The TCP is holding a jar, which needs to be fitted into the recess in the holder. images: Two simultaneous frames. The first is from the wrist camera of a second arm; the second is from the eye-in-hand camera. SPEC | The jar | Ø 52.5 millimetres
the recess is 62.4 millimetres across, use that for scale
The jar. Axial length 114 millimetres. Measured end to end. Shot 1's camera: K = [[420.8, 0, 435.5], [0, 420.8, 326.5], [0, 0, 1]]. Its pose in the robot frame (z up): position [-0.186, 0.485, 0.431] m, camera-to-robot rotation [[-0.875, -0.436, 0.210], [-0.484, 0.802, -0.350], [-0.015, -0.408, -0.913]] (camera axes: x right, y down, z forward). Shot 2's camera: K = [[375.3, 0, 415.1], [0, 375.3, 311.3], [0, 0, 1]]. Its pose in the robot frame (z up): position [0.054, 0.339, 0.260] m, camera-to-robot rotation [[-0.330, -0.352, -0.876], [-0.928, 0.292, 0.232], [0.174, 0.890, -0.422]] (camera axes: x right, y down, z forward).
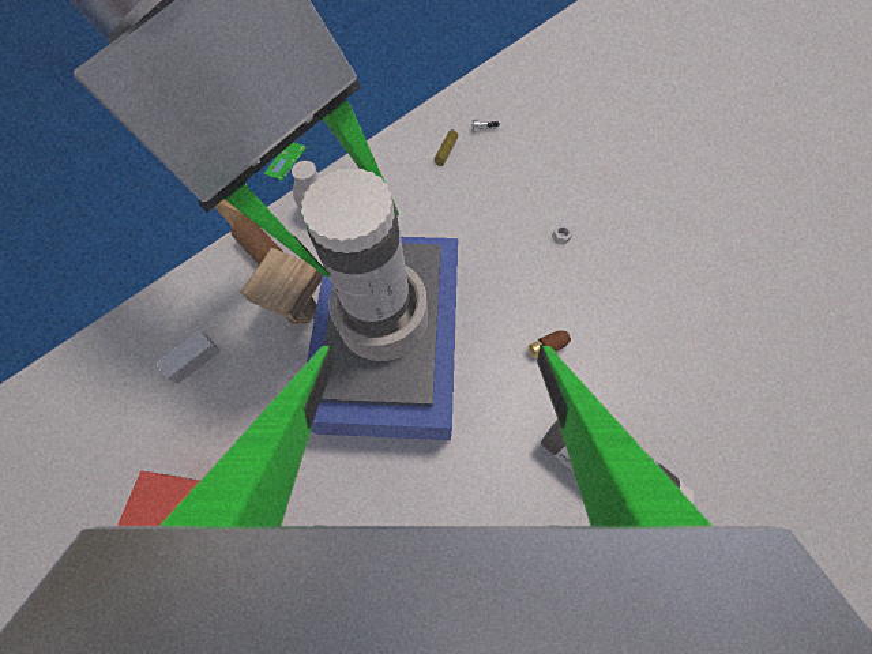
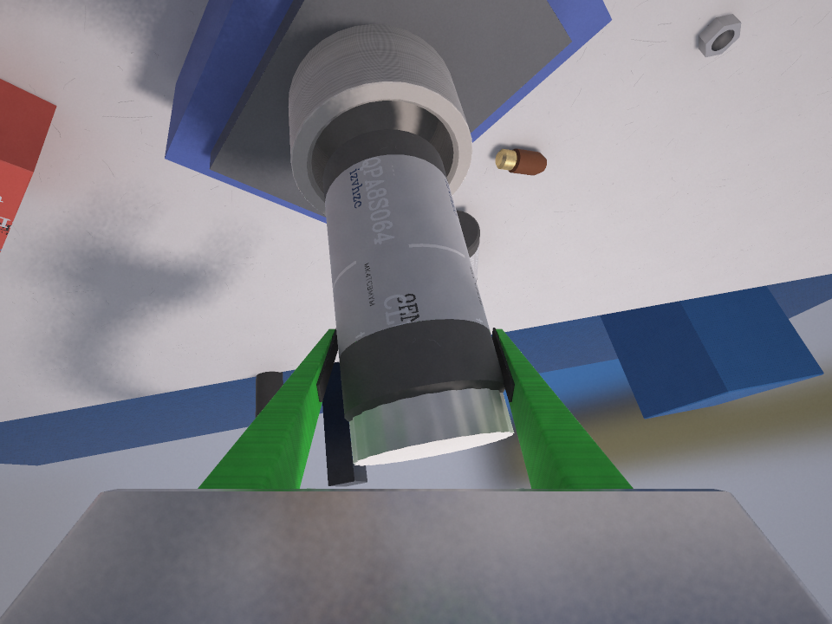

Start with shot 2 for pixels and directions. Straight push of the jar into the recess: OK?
Yes. It's lined up and straight, so guide it straight in.
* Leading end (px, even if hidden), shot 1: x=376, y=299
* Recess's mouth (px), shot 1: x=377, y=300
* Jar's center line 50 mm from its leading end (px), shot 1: x=366, y=265
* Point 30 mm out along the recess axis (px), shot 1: x=372, y=281
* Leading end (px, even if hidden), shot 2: x=383, y=178
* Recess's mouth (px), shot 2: x=385, y=170
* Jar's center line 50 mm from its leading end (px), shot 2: x=401, y=275
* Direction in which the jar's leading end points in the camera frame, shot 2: [-0.17, -0.89, 0.42]
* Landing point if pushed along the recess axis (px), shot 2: x=382, y=172
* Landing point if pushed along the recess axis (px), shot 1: x=377, y=301
